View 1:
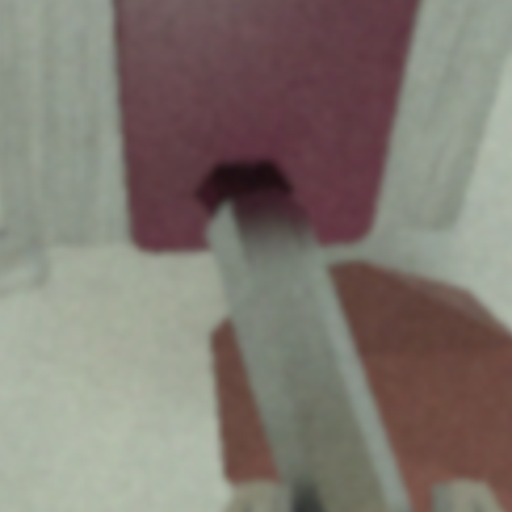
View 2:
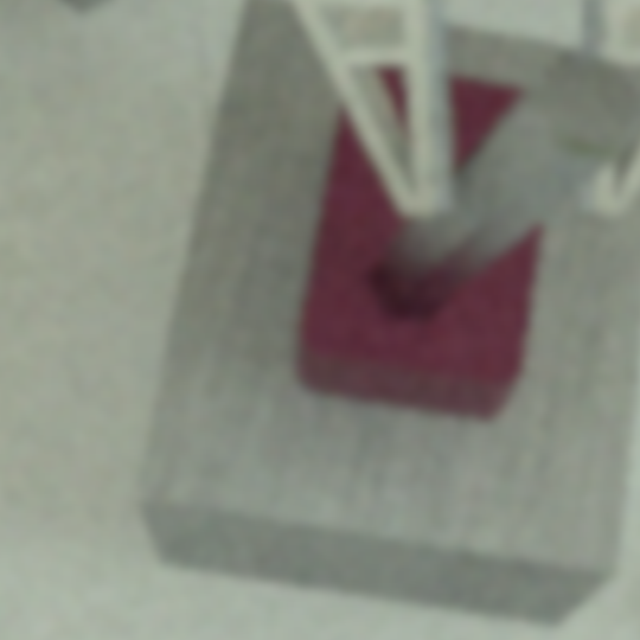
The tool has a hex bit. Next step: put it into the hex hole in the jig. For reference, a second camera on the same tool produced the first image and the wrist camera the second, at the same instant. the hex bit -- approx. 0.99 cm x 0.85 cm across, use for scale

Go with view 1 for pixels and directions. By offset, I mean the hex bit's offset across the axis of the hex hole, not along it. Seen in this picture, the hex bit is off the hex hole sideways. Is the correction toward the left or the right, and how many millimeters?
Toward the left, 1 mm

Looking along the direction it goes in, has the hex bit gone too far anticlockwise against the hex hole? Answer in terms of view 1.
Yes

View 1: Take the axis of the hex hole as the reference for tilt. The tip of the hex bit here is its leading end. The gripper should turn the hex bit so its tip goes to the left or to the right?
So the tip goes to the right.

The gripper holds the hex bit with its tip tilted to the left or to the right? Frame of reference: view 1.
The tip is tilted to the left.

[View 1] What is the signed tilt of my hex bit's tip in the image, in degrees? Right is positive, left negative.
-9.5°

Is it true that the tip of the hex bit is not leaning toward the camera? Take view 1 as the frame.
No

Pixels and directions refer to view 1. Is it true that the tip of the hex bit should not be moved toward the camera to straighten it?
Yes
